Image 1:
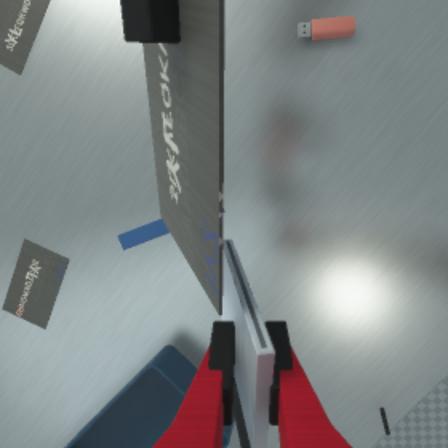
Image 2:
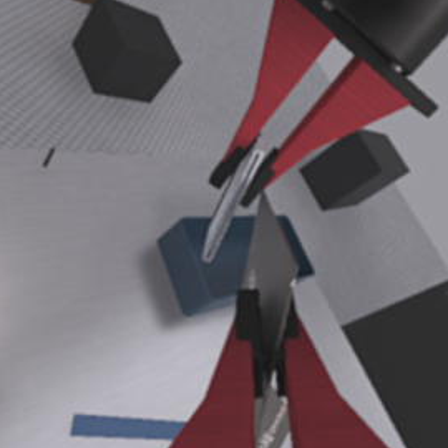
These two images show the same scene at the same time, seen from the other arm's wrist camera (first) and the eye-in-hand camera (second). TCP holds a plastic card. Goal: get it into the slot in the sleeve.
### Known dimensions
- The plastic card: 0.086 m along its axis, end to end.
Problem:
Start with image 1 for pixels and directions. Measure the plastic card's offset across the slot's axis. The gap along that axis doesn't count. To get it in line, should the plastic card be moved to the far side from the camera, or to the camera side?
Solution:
To the camera side, 10 mm.

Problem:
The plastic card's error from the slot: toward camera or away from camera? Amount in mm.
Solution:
Away from camera, 10 mm.

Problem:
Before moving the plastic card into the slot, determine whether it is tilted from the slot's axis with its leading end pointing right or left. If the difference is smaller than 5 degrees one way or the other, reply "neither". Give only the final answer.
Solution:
neither

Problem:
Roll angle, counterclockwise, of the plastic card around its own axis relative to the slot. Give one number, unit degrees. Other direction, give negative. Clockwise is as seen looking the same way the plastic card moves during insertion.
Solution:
+15

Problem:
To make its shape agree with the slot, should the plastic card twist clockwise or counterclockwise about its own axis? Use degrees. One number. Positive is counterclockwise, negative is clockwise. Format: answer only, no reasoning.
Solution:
-15

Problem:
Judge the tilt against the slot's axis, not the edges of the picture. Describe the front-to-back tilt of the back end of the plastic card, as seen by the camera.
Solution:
Leaning toward the camera

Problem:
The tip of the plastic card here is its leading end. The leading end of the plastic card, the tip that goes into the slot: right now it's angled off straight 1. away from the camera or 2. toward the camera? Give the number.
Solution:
1

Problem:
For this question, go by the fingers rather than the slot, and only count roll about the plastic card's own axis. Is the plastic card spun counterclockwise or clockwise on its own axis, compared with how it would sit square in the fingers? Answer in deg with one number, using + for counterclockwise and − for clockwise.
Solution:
-13

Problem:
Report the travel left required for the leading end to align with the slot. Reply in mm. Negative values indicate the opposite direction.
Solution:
-16

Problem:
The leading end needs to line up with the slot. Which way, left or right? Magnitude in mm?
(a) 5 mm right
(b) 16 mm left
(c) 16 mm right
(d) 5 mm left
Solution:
c
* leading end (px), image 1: (186, 258)
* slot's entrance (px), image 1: (242, 283)
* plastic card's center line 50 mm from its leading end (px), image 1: (175, 81)
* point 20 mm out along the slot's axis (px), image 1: (243, 219)
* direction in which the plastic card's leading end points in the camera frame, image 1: [-0.04, 0.81, 0.58]
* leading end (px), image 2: (250, 246)
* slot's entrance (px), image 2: (231, 208)
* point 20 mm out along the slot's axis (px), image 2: (229, 226)
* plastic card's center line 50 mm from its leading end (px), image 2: (260, 299)
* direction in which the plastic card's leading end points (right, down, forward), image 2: [-0.07, -0.26, 0.96]
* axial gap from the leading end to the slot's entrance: 3 mm
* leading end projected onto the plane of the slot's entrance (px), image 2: (250, 243)
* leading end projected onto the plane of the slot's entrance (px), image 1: (186, 266)

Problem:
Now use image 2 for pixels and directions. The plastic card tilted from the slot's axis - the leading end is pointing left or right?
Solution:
left

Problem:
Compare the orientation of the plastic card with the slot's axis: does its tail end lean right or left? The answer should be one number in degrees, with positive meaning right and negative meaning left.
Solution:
+3
